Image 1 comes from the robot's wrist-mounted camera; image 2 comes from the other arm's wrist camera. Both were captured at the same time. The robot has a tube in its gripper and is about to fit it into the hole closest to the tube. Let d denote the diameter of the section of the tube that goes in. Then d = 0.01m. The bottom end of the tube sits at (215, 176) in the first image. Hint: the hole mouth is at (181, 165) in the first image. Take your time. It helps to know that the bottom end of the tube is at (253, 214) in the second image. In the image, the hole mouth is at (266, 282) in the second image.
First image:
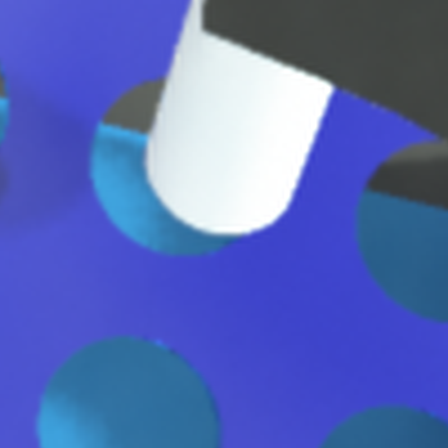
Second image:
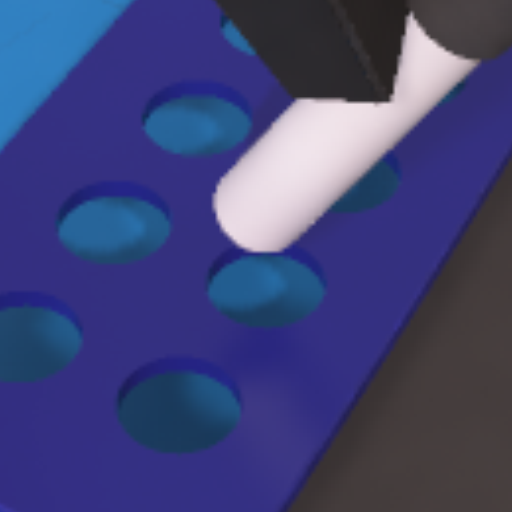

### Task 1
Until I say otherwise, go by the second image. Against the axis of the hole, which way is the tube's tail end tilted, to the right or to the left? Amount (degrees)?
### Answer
right, 26.8 degrees
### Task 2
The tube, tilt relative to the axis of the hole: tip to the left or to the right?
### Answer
left
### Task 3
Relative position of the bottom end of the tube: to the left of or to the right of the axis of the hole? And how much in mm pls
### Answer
left, 1.4 mm
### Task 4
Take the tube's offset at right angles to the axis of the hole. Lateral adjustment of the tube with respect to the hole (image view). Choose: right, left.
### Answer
Right
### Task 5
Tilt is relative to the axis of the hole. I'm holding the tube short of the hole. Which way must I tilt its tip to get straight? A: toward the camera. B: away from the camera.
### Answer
A
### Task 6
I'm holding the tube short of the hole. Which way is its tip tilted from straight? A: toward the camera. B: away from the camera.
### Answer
B
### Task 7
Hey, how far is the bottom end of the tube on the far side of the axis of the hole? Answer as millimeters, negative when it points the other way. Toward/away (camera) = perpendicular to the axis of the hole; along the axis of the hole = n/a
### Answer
-0.5
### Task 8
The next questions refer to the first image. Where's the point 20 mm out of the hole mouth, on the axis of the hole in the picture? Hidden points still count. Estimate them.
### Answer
(221, 150)
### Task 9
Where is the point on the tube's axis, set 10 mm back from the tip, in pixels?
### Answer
(242, 97)
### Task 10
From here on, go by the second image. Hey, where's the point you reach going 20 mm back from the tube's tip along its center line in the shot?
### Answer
(346, 120)
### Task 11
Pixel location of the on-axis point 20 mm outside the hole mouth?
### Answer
(268, 152)
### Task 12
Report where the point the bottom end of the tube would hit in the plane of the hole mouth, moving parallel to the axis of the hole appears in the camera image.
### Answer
(252, 285)
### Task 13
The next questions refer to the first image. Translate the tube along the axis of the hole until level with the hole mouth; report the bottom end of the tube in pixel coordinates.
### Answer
(193, 183)
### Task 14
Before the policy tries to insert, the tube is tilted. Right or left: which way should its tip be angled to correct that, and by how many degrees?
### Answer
Right, 4.8 degrees
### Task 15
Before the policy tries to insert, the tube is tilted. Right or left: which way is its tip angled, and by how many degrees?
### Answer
Left, 4.8 degrees
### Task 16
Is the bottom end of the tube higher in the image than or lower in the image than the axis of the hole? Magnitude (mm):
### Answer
lower, 1.3 mm
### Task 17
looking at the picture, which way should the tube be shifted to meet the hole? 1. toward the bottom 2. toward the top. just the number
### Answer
2
